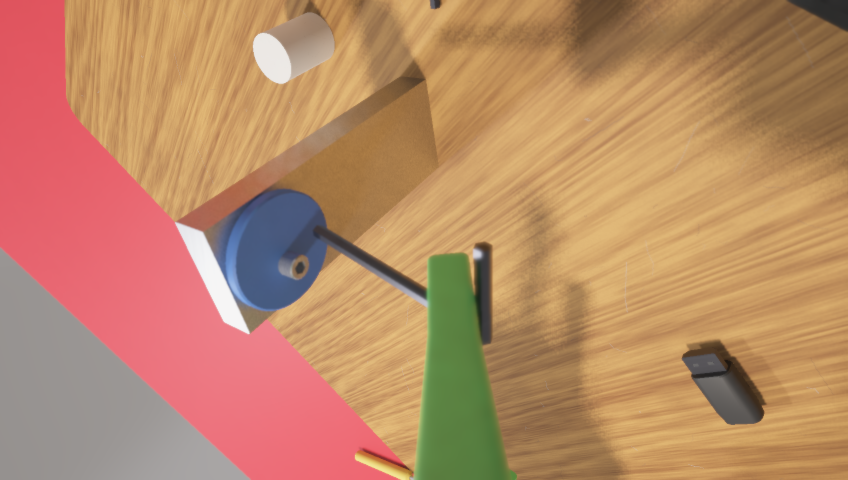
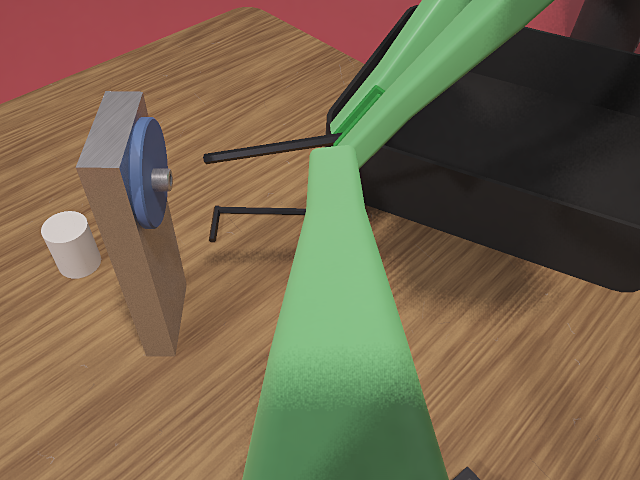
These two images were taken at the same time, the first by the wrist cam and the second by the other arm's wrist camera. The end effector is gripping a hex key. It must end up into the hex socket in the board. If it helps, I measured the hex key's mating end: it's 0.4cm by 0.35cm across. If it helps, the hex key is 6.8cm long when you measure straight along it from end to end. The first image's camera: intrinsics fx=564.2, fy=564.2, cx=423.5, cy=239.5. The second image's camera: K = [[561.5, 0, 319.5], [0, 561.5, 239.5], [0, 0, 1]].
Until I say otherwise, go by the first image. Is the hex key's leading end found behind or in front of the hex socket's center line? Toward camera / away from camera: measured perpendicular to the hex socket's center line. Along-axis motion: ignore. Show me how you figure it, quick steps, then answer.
The first image: leading end at [317, 230], hex socket at [300, 267]
The second image: leading end at [204, 159], hex socket at [170, 180]
Let g be the gap along the axis, d the offset away from the first image's camera, and s the offset downward in the first image
s ≈ -12.5 mm
In the first image it looks 0.6 mm out along the axis: 0.74 g + 0.67 d + 0.03 s = 0.6
In the second image it looks -7.9 mm across the axis (down is positive): 0.99 d - 0.11 s = -7.9
Solving: g = 9.8 mm, d = -9.4 mm
So: in front
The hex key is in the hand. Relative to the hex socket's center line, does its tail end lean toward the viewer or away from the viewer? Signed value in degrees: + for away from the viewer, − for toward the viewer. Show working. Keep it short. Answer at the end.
If it were straight, the hex key would be seen about 48° from end-on
It's seen about 41° from end-on
Its tail end leans 48 - 41 = 7° toward the viewer, so its leading end points away from the viewer
So: -7
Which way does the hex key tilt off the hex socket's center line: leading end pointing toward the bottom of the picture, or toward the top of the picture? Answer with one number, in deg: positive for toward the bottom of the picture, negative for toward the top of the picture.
-10
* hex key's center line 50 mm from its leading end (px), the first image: [434, 302]
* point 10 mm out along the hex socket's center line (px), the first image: [323, 276]
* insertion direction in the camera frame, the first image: [-0.82, -0.24, 0.52]
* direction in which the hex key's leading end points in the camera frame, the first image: [-0.68, -0.36, 0.64]
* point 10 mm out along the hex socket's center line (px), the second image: [199, 180]
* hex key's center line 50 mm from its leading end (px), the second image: [335, 139]
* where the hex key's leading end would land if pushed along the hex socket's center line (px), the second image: [178, 158]
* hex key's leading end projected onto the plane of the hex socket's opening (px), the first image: [294, 223]
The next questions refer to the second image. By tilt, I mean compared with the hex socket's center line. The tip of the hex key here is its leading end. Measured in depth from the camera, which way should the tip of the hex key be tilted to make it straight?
Toward the camera
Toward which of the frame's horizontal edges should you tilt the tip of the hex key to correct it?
Toward the top edge
